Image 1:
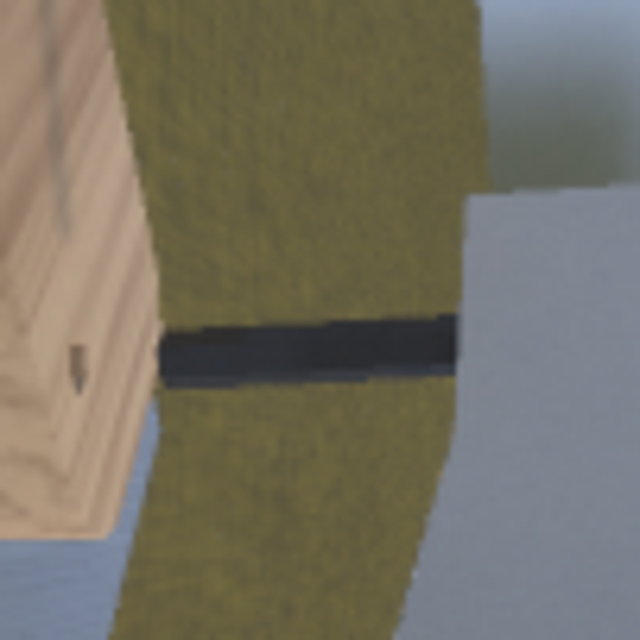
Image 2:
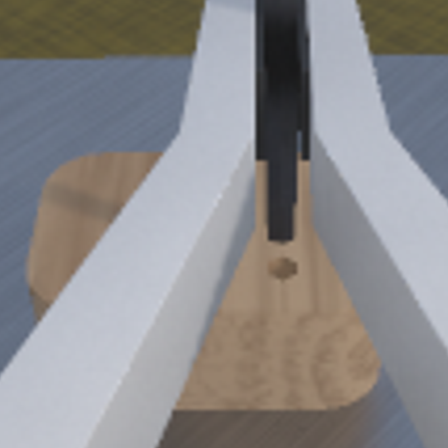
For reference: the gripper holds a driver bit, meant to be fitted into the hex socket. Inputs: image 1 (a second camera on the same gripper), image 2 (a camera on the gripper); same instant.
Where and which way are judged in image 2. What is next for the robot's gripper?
It's lined up and straight, so guide it straight in.
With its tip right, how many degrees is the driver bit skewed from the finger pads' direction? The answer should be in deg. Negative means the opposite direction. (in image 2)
0
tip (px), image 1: [162, 360]
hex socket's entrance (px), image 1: [78, 364]
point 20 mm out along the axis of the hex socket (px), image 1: [360, 351]
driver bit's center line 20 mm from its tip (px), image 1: [449, 345]
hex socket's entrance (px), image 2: [281, 268]
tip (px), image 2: [281, 234]
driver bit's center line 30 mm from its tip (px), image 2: [281, 40]
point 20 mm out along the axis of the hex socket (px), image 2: [282, 151]
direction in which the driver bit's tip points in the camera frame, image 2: [0.00, 0.81, 0.58]
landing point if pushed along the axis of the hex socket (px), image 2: [281, 268]
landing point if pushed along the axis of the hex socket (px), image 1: [78, 363]
